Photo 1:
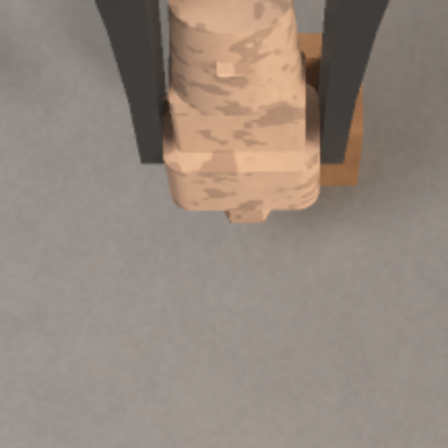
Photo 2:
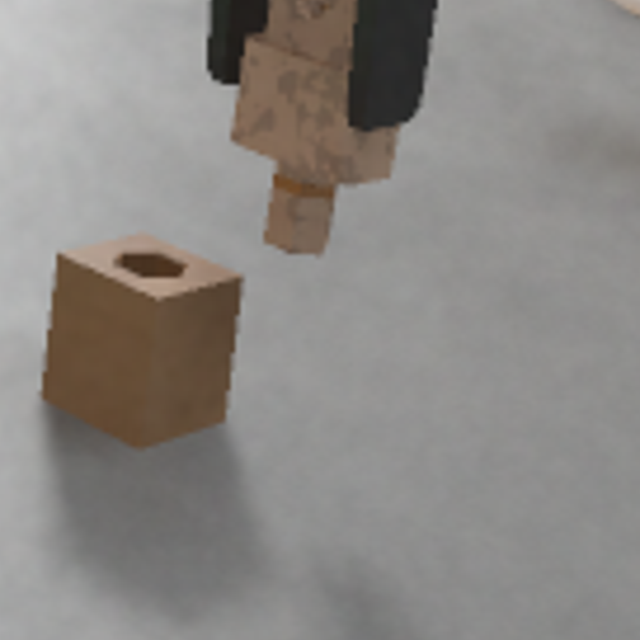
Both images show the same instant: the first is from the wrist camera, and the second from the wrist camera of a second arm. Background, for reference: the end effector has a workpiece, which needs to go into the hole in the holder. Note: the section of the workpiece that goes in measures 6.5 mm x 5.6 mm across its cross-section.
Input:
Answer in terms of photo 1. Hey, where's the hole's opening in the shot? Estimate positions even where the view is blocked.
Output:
(302, 82)

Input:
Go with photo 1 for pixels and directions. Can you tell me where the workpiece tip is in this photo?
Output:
(247, 198)

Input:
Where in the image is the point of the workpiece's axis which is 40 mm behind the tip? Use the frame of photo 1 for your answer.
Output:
(231, 18)

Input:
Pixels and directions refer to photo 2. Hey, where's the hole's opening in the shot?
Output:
(150, 264)

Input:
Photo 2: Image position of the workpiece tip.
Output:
(295, 244)

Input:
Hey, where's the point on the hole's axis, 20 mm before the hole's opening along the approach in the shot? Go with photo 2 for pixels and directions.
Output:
(176, 48)

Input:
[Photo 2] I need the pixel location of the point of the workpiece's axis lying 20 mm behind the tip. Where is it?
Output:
(330, 34)

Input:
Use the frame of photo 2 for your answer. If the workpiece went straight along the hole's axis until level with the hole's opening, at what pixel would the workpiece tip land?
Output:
(293, 259)

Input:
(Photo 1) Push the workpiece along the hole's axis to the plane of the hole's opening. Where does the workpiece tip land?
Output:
(247, 203)

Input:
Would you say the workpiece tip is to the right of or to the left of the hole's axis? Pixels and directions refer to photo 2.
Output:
right

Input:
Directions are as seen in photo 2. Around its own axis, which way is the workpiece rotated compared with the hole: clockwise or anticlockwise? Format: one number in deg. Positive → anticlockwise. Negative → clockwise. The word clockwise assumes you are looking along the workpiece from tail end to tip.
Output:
0

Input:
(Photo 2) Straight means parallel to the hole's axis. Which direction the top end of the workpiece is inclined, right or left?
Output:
It is inclined to the right.

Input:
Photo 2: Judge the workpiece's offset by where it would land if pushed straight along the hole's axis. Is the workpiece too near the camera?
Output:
No

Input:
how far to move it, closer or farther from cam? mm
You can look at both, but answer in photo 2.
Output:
closer, 7 mm
